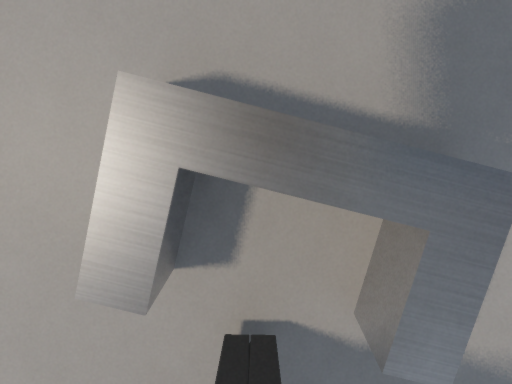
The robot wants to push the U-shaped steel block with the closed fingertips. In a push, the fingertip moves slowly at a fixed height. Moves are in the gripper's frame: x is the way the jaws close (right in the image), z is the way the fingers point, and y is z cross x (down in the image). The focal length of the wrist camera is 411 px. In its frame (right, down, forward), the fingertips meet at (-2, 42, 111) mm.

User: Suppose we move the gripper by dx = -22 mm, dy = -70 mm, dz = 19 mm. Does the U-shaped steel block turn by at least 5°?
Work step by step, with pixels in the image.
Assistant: The push goes from (250, 348) to (159, 72).
In the image, it goes mostly up.
The center of mass is at (295, 200). Projected to the push's height, it's at (293, 194).
The push's line passes left of the center of mass.
Pushing up, left of the center of mass, turns it clockwise.
Answer: Yes.
